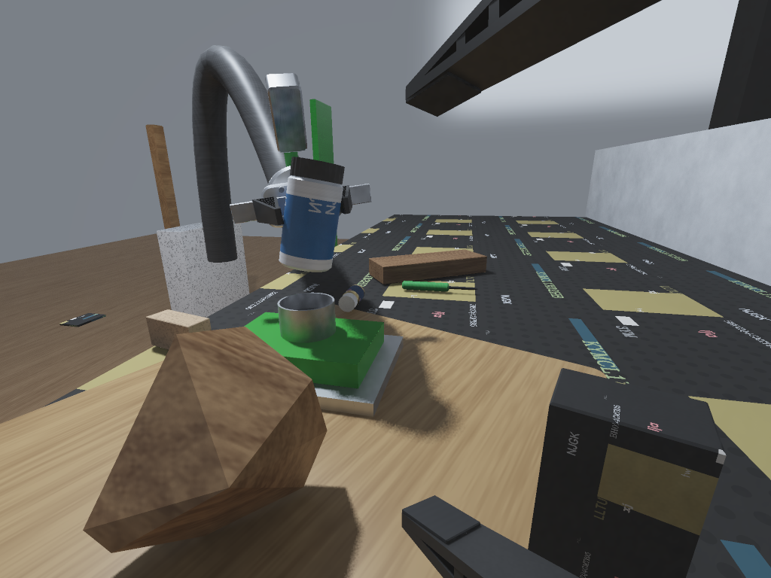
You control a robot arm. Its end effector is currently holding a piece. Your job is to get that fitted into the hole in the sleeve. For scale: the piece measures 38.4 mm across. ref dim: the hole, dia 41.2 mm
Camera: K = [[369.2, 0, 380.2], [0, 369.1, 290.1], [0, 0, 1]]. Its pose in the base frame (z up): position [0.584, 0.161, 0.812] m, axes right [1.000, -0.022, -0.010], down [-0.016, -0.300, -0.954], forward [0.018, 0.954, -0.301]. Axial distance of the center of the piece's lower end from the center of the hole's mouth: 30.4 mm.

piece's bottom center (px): [305, 266]
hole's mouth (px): [306, 301]
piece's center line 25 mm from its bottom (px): [309, 232]
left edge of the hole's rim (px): [279, 303]
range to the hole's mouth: 29.7 cm
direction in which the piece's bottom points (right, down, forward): [-0.17, 0.95, 0.24]
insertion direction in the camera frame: [0.01, 0.95, 0.30]
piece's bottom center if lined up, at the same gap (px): [303, 263]
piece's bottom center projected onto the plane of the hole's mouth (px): [308, 304]
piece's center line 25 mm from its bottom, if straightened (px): [302, 232]
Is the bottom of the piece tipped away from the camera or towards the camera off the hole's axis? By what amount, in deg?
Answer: 1° towards
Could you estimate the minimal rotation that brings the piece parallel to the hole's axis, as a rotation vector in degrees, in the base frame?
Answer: [3, -11, 0]
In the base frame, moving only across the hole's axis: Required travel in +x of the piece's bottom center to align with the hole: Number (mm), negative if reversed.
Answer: -2.8
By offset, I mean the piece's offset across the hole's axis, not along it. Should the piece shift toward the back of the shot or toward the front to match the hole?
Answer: Toward the back
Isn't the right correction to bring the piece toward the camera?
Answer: No
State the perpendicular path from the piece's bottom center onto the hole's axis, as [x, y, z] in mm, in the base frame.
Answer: [-2.8, 8.2, 0.0]
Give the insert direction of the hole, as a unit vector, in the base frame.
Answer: [0.00, 0.00, -1.00]
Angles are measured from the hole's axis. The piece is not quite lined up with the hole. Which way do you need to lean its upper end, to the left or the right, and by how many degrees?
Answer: To the left, 11°
